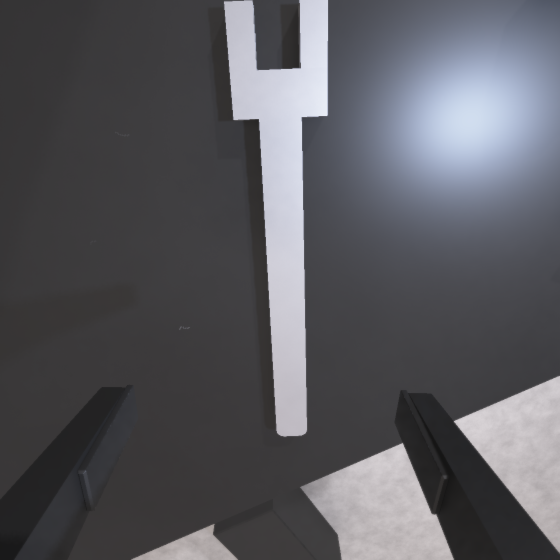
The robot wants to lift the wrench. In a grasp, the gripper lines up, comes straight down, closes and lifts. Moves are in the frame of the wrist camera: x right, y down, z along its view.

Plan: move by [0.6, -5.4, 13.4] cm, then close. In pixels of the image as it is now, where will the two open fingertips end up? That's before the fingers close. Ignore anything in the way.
[230, 242] and [338, 245]

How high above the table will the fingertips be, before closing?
0.7 cm

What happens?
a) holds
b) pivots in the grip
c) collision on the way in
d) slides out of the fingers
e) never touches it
a

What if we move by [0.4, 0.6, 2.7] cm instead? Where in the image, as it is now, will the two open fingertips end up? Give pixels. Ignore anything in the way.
[181, 393] and [384, 397]

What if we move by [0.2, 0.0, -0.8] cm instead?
[132, 413] and [417, 418]

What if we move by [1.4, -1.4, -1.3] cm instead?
[177, 358] and [475, 364]

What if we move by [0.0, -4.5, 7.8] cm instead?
[201, 249] and [344, 253]
